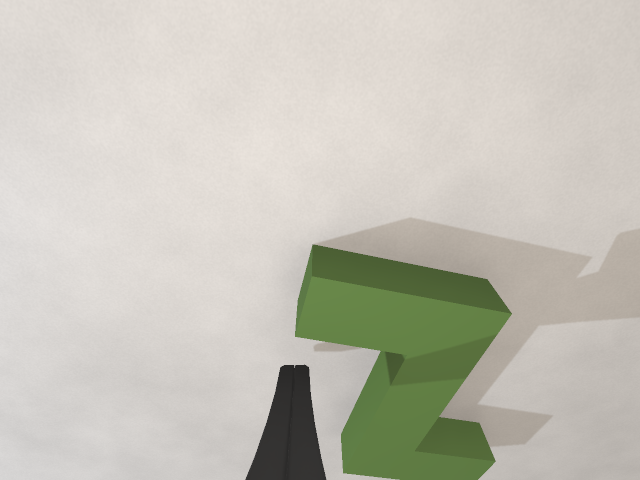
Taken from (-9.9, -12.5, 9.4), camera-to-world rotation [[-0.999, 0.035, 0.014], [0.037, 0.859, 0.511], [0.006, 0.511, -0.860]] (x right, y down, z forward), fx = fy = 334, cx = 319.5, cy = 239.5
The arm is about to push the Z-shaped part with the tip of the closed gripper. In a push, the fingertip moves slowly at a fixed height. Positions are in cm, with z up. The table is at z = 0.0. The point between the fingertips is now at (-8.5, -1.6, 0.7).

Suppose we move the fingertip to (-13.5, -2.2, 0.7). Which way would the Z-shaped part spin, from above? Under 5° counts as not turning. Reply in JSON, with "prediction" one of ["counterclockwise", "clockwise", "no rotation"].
{"prediction": "clockwise"}
